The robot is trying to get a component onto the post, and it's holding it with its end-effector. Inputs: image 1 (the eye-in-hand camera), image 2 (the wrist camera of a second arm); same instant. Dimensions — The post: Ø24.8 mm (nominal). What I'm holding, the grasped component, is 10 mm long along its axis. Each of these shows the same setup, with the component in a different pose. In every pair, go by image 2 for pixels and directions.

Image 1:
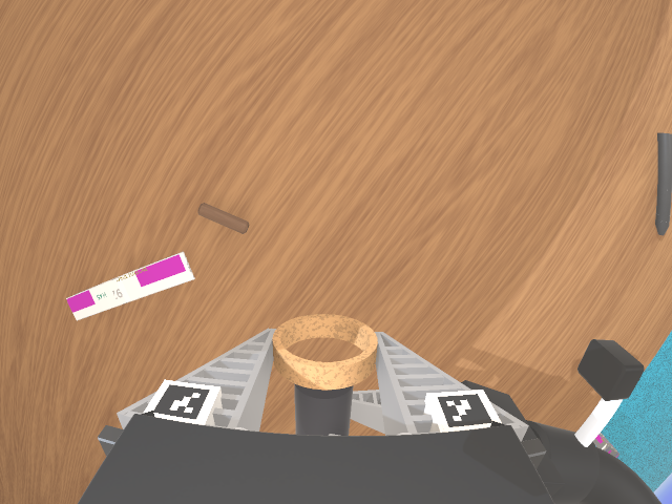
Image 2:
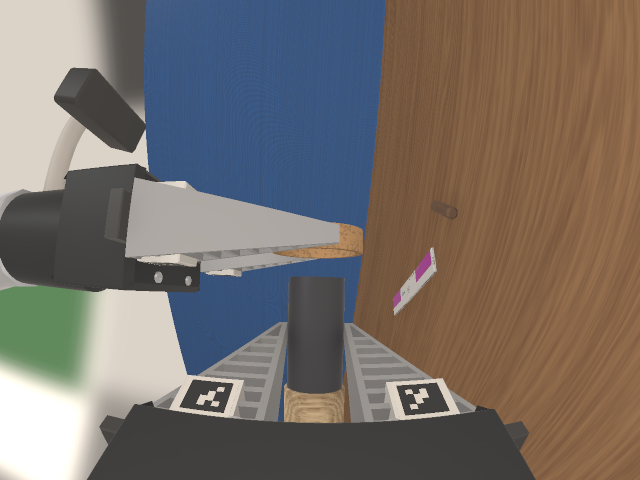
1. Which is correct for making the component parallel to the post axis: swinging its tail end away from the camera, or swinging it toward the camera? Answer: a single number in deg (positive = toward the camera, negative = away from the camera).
0.0
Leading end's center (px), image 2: (317, 253)
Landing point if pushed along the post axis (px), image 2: (316, 278)
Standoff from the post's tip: 10.9 mm

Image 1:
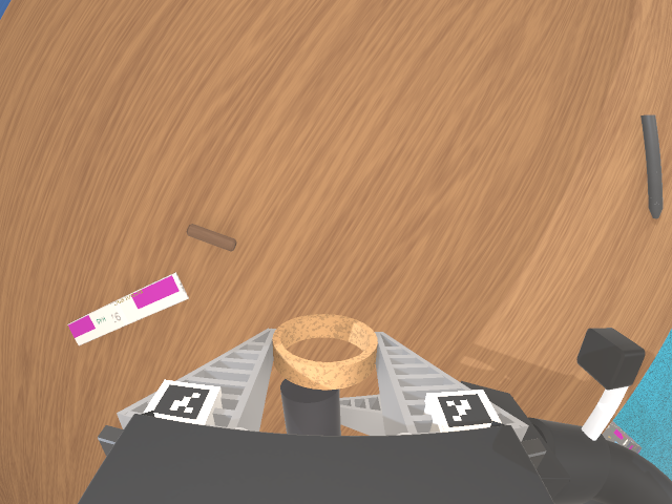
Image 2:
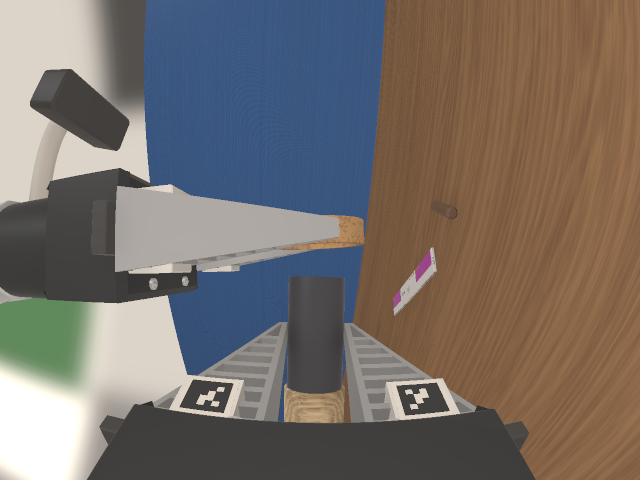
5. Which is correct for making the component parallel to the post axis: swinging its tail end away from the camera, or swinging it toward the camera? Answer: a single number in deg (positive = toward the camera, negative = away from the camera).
-4.2
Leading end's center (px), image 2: (316, 246)
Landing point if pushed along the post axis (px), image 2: (316, 277)
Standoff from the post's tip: 13.1 mm
